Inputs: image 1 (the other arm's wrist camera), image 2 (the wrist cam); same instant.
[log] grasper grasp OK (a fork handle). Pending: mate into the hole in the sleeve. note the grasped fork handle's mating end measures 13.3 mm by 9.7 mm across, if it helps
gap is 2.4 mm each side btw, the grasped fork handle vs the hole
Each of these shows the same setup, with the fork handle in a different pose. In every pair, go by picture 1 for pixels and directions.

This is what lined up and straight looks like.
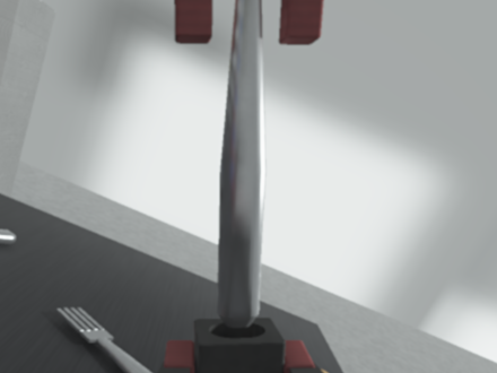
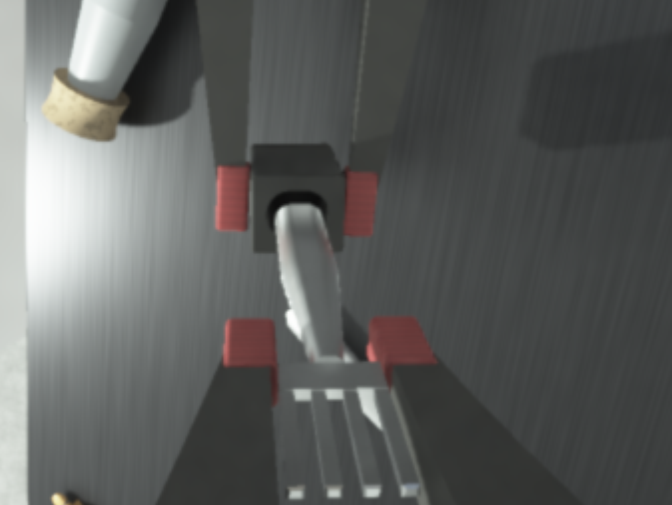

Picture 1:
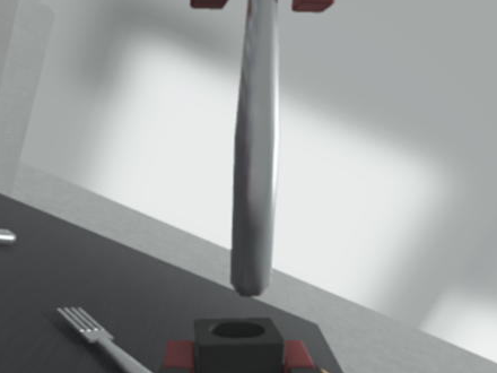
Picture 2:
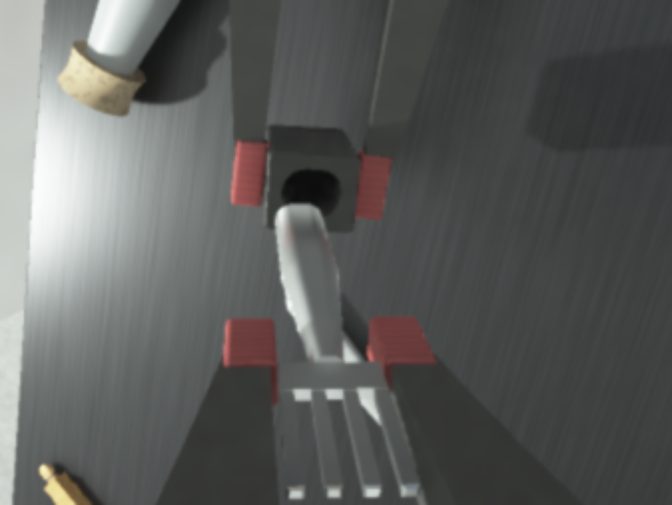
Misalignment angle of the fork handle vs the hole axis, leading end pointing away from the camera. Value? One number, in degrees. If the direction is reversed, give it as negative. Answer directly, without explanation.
0
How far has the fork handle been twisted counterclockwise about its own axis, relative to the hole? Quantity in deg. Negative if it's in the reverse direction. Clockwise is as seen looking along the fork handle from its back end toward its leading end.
4
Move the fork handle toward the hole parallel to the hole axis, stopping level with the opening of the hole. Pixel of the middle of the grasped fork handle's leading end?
[248, 325]
